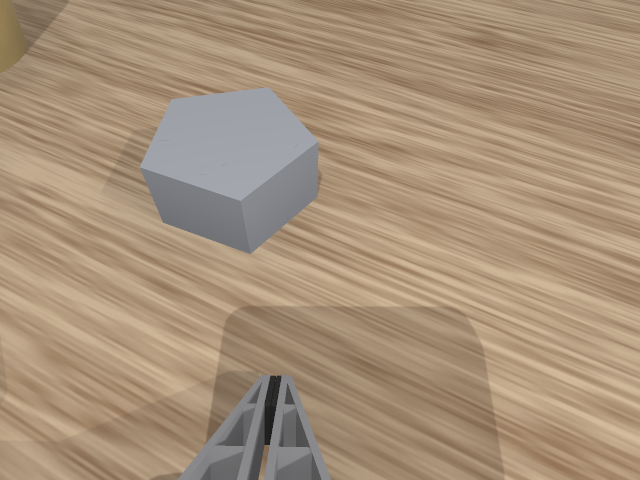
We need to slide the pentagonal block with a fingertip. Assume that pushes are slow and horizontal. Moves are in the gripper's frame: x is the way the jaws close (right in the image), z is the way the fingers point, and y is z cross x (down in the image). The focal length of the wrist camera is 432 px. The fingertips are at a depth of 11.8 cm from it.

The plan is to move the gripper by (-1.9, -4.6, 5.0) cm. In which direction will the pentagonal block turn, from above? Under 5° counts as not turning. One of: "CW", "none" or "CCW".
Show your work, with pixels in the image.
The push goes from (276, 393) to (239, 205).
In the image, it goes mostly up.
The center of mass is at (234, 165). Projected to the push's height, it's at (236, 177).
The push's line passes through the center of mass.
Pushing up, through the center of mass, slides it with almost no turn.
Answer: none

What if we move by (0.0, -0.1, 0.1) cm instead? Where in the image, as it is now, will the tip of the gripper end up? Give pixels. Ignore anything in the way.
(276, 387)

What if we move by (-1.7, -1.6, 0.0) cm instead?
(210, 337)
